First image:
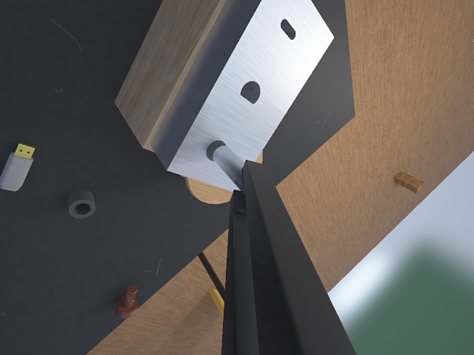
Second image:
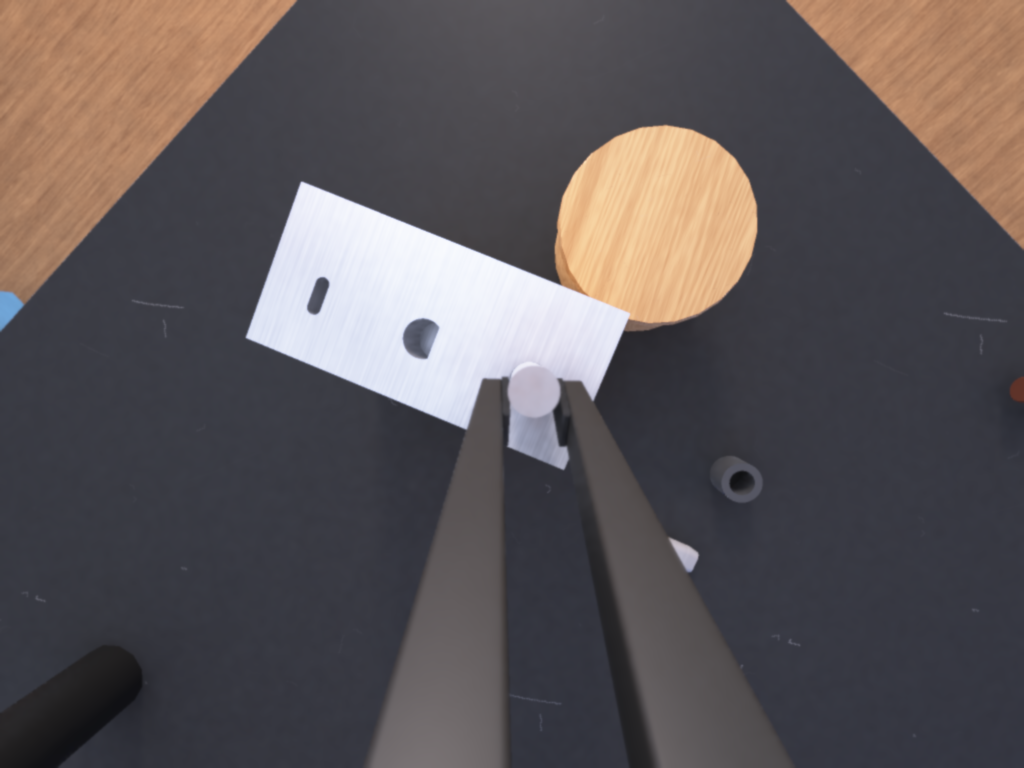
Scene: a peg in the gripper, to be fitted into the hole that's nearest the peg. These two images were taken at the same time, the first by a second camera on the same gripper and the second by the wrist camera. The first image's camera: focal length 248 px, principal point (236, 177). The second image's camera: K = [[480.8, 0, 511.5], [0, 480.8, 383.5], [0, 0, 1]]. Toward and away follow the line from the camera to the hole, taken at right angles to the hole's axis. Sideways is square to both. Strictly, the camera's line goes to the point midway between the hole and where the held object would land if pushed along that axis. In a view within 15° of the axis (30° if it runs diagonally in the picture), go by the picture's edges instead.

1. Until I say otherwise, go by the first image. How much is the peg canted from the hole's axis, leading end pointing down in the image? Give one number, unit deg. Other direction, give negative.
-3

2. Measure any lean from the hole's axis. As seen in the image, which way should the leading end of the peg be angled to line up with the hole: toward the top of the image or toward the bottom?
bottom

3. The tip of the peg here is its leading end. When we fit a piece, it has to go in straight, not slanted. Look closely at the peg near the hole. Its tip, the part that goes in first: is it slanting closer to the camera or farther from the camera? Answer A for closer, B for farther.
A

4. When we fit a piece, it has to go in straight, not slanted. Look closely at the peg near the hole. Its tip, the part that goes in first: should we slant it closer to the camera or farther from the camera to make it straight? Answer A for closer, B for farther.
B

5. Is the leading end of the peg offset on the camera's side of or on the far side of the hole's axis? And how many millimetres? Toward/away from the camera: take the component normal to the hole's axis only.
0.9 mm to the far side

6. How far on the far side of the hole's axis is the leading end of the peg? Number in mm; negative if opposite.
0.9

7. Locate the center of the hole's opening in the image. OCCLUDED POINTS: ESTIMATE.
(216, 150)

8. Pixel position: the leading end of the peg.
(221, 154)

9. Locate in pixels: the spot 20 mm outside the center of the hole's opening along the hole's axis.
(232, 165)

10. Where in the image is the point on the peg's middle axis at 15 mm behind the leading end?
(233, 166)

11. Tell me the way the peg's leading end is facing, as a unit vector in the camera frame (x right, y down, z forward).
[-0.50, -0.54, 0.68]

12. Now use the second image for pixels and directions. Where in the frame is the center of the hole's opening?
(529, 382)

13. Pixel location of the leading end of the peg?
(529, 380)

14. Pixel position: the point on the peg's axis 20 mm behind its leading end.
(530, 384)

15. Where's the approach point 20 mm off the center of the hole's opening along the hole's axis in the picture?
(527, 386)

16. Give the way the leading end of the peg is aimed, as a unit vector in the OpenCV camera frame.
[0.01, -0.06, 1.00]

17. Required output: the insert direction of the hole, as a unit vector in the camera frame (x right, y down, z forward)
[0.07, -0.06, 1.00]

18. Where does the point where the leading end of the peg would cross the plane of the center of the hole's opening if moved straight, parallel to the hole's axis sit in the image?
(529, 379)

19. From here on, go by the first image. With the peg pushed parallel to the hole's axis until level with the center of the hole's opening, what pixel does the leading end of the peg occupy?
(217, 151)

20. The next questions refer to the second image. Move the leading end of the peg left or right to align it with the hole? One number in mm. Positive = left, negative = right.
0.1
